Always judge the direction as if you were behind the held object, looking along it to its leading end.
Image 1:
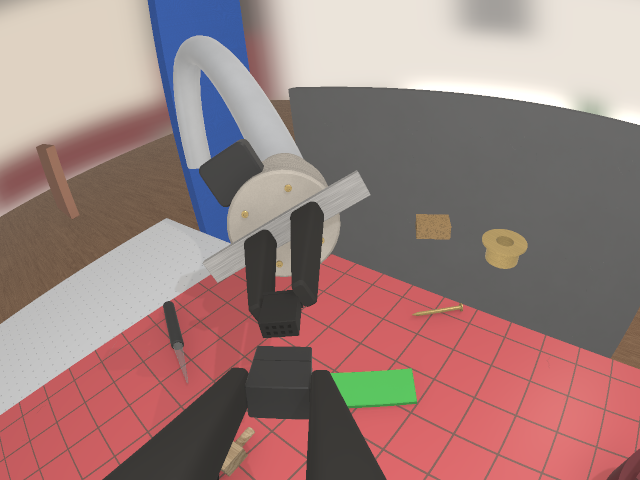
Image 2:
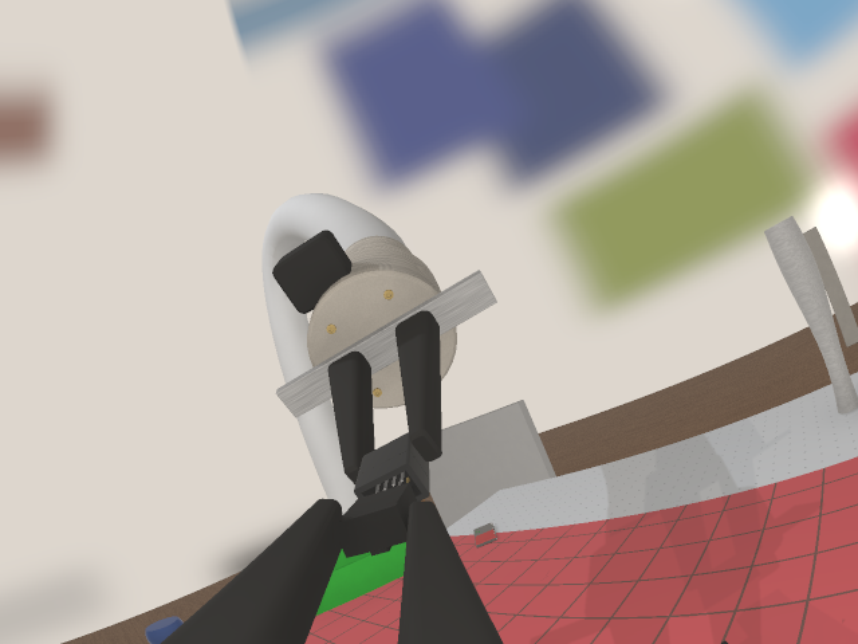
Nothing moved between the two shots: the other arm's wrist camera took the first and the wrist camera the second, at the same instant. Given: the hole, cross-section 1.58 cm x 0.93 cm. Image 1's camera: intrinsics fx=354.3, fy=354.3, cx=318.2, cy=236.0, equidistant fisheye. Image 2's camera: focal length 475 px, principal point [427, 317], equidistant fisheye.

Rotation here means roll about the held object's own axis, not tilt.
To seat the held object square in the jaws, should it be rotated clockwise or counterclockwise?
clockwise

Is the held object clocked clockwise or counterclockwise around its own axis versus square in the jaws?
counterclockwise
